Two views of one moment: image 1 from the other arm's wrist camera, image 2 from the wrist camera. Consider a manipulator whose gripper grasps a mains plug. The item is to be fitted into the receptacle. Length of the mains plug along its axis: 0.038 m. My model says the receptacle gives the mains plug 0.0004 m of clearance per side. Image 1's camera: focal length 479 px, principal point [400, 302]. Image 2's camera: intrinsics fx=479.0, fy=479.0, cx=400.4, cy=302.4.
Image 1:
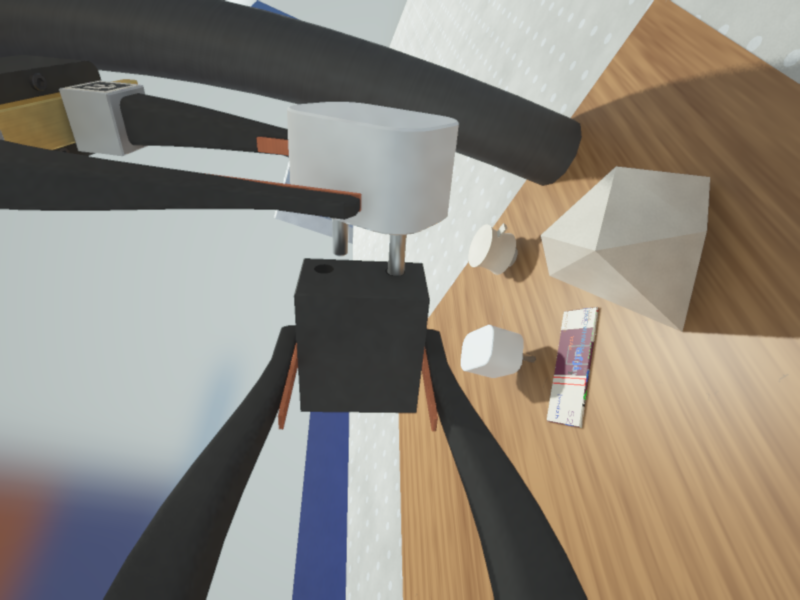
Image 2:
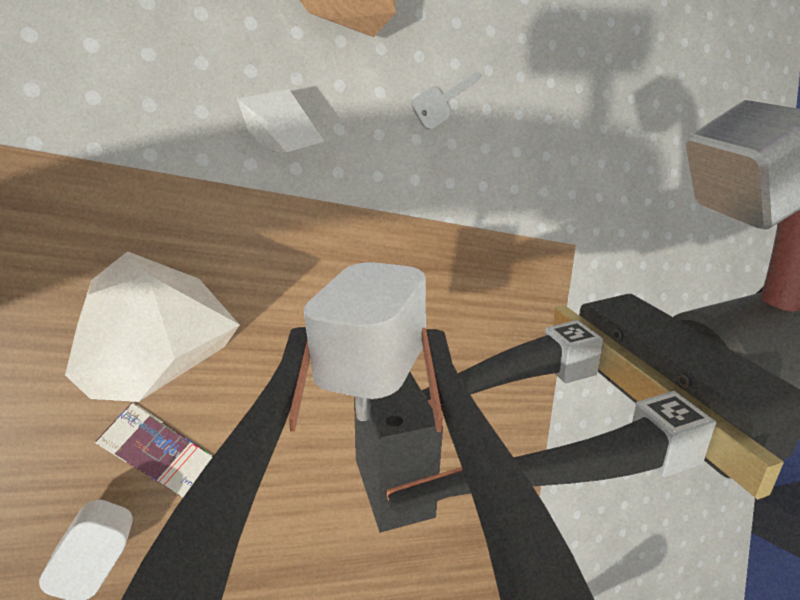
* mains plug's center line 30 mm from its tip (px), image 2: [369, 315]
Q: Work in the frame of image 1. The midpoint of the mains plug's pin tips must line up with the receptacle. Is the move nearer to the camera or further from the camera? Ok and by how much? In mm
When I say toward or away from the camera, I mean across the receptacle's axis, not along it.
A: nearer, 2.7 mm
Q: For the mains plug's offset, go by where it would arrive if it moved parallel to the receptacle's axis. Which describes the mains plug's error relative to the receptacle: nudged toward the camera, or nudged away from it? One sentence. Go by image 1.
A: It's nudged away from the camera.
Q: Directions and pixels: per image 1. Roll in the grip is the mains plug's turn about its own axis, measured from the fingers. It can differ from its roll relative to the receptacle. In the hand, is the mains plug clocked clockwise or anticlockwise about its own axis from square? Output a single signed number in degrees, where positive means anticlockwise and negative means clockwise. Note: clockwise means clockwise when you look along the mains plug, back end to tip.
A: -21.9
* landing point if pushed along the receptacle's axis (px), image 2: [375, 399]
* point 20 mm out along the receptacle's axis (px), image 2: [385, 347]
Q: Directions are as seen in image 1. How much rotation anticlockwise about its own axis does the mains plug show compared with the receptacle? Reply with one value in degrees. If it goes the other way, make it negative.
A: -37.2
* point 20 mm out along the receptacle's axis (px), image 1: [361, 198]
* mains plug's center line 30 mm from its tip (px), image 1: [370, 150]
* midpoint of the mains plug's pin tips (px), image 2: [375, 398]
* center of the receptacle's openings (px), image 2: [385, 401]
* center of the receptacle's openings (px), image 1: [359, 270]
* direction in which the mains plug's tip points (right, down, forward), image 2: [0.03, 0.89, 0.46]
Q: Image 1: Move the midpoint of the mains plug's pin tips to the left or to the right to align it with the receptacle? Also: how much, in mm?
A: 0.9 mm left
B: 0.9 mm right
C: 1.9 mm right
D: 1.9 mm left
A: D
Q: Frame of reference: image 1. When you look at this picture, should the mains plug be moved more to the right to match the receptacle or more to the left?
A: left
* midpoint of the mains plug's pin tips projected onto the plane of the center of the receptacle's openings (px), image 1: [366, 265]
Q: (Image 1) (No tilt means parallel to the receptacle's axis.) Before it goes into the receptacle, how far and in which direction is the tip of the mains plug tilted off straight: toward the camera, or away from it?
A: 3.2° toward the camera
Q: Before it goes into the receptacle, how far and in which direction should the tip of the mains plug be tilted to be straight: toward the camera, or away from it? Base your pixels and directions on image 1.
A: 3.2° away from the camera
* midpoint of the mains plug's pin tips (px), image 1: [367, 263]
